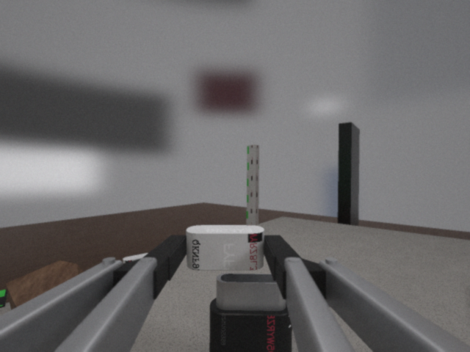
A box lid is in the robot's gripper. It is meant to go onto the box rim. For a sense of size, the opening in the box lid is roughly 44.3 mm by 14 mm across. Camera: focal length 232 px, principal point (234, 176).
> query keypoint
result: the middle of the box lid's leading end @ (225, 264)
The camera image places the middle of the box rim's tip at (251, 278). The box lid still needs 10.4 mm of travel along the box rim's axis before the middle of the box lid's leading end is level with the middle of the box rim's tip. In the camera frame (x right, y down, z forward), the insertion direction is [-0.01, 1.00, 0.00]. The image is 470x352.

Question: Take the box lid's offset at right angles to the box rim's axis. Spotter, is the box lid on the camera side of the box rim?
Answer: Yes
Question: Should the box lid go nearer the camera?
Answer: No
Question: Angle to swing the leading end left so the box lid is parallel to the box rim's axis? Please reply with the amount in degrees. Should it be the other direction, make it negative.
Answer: 0.5
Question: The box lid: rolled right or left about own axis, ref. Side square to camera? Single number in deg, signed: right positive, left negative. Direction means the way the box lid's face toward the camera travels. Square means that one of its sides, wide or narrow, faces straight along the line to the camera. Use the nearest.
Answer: -2.4
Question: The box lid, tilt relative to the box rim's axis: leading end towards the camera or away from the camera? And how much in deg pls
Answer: Away, 3.6 deg
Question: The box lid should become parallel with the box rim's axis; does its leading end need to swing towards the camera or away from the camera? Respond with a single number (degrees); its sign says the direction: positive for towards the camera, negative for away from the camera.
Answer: 3.6
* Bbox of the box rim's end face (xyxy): [216, 273, 285, 283]
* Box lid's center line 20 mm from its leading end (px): (225, 232)
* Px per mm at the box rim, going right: 1.6
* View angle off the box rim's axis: 66.0 deg
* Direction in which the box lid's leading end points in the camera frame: [0.00, 1.00, 0.07]
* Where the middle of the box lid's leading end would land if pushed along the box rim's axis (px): (225, 281)
